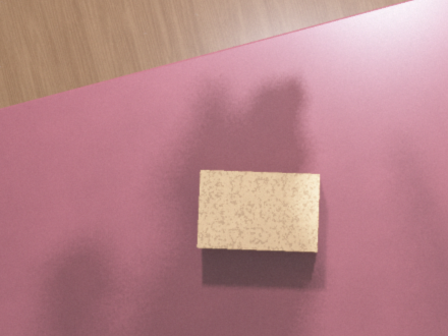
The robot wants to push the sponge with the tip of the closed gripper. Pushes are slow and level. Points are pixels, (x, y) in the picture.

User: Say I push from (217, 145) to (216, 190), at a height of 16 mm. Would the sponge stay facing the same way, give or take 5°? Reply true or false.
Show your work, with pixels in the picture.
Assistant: In the picture, it goes mostly down.
The center of mass is at (259, 211).
The push's line passes left of the center of mass.
Pushing down, left of the center of mass, turns it counterclockwise.
Answer: false
